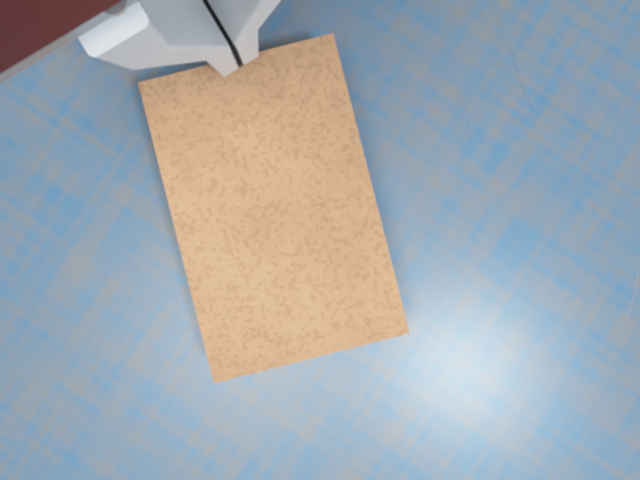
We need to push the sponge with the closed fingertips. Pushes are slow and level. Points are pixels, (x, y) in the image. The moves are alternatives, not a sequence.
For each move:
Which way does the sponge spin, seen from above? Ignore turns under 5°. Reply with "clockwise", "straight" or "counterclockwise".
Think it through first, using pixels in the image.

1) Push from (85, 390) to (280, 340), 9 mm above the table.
Center of mass: (276, 210)
Looking along the push, its line passes 42 mm right of the center of mass.
Pushing on the right turns it counterclockwise.
Answer: counterclockwise

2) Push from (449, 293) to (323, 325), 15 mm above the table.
Center of mass: (276, 210)
Looking along the push, its line passes 40 mm left of the center of mass.
Pushing on the left turns it clockwise.
Answer: clockwise

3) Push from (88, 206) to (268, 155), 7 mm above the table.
Center of mass: (276, 210)
Looking along the push, its line passes 19 mm left of the center of mass.
Pushing on the left turns it clockwise.
Answer: clockwise

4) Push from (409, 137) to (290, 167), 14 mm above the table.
Center of mass: (276, 210)
Looking along the push, its line passes 12 mm right of the center of mass.
Pushing on the right turns it counterclockwise.
Answer: counterclockwise

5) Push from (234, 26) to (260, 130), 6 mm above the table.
Center of mass: (276, 210)
Looking along the push, its line passes 1 mm left of the center of mass.
That leaves almost no lever to turn it.
Answer: straight

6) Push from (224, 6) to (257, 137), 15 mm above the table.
Center of mass: (276, 210)
The line of the push goes through the center of mass.
That leaves almost no lever to turn it.
Answer: straight

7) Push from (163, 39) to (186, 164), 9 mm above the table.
Center of mass: (276, 210)
Looking along the push, its line passes 27 mm right of the center of mass.
Pushing on the right turns it counterclockwise.
Answer: counterclockwise

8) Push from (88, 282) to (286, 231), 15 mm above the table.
Center of mass: (276, 210)
Looking along the push, its line passes 8 mm right of the center of mass.
Pushing on the right turns it counterclockwise.
Answer: counterclockwise
